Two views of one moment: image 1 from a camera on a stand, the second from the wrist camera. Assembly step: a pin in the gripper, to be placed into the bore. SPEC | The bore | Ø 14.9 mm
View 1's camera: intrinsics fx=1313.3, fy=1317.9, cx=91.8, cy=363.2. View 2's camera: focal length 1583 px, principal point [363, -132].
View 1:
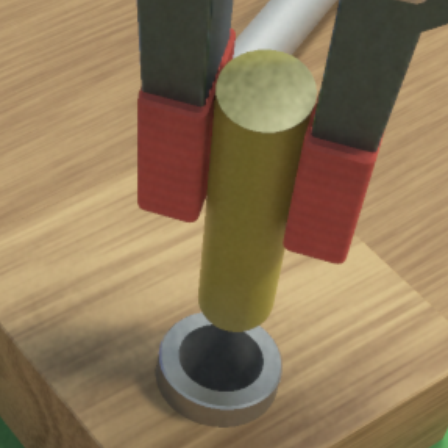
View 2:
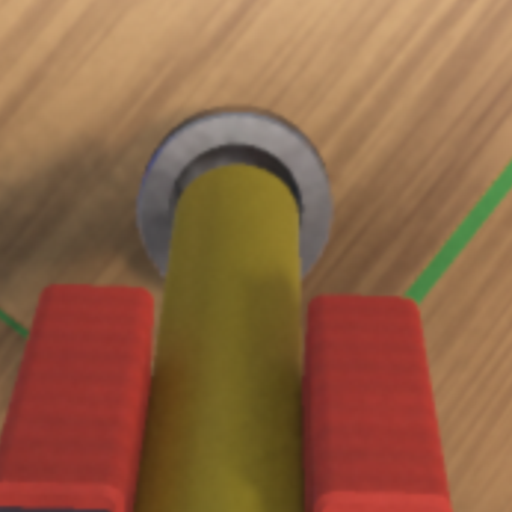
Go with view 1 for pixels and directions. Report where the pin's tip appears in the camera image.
[236, 297]
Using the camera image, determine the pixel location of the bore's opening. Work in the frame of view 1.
[221, 357]
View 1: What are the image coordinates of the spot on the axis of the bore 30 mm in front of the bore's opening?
[248, 237]
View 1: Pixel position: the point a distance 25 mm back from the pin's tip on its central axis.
[247, 220]
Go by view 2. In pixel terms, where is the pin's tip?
[236, 221]
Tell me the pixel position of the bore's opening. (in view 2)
[235, 210]
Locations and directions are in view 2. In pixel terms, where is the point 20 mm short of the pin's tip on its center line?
[230, 326]
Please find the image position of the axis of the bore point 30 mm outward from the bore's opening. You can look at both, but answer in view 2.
[235, 280]
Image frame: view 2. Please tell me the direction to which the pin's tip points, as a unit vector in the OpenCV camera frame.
[-0.05, -0.25, 0.97]
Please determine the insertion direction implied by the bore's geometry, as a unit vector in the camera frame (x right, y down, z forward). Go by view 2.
[-0.08, 0.00, 1.00]
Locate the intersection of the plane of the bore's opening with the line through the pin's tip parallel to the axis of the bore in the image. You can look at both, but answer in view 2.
[236, 193]
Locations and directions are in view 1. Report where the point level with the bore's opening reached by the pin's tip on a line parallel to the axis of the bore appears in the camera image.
[224, 349]
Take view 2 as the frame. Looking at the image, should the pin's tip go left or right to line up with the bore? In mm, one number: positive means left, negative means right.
0
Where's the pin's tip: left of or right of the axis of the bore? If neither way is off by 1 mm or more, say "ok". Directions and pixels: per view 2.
ok
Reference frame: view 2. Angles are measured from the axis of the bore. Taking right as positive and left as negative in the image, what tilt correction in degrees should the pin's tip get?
-2°
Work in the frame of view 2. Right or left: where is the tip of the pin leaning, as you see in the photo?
right
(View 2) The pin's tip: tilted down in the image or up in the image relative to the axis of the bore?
up
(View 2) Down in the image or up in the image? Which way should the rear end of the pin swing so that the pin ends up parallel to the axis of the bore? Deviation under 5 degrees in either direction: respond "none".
up
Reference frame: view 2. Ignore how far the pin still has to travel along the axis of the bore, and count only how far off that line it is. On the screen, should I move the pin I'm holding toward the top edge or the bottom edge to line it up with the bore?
bottom
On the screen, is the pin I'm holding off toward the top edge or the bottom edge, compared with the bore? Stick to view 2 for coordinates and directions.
top
